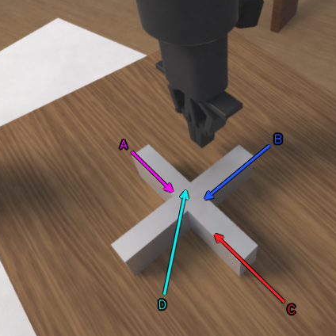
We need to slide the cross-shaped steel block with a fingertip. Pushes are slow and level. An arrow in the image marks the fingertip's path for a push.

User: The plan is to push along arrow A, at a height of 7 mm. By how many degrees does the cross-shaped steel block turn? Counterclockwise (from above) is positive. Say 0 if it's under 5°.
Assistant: 0
